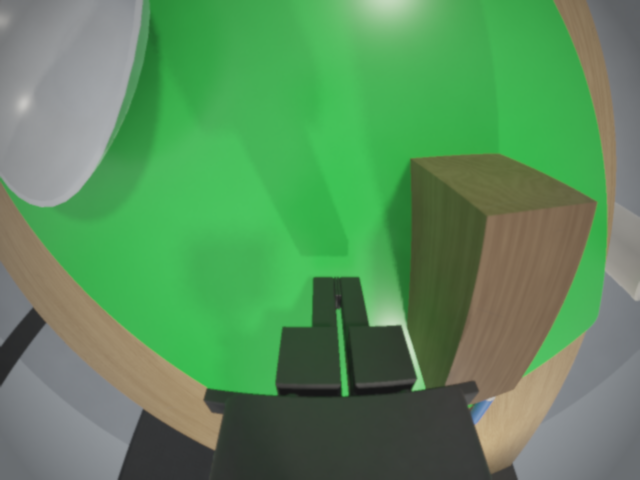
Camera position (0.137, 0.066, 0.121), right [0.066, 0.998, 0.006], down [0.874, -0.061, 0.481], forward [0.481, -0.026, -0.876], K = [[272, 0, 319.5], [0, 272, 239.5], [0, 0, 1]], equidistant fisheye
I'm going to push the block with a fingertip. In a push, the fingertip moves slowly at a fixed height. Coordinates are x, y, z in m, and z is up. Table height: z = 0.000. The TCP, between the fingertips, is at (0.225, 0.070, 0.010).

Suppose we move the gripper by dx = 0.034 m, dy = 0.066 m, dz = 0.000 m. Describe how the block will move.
It slides, and turns counterclockwise by about 35° (seen from above).

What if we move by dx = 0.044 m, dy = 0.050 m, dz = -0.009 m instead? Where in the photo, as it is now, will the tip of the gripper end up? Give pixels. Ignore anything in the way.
(412, 320)
